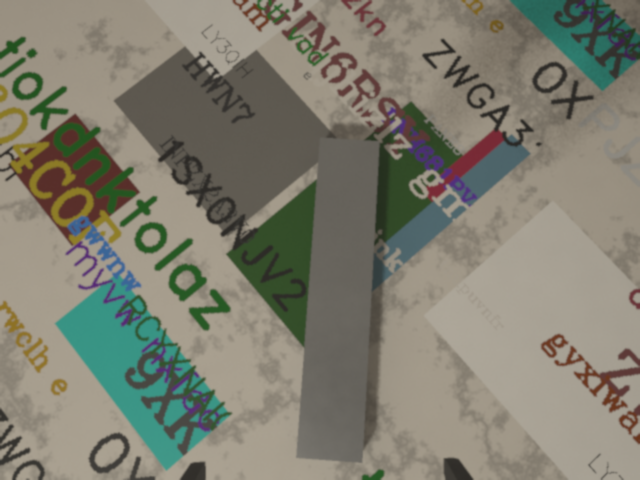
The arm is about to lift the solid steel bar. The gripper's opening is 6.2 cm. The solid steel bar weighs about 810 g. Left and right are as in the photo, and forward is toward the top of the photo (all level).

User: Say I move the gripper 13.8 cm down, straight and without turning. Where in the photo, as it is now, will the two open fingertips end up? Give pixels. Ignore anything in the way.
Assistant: (263, 405) and (383, 403)

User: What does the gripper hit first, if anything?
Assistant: Nothing

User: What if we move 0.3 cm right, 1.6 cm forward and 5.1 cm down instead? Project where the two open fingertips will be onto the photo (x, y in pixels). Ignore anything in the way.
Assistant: (245, 389) and (418, 386)

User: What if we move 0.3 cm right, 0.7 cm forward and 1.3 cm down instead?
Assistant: (227, 431) and (443, 428)

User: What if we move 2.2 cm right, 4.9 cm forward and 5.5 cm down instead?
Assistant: (299, 297) and (463, 295)
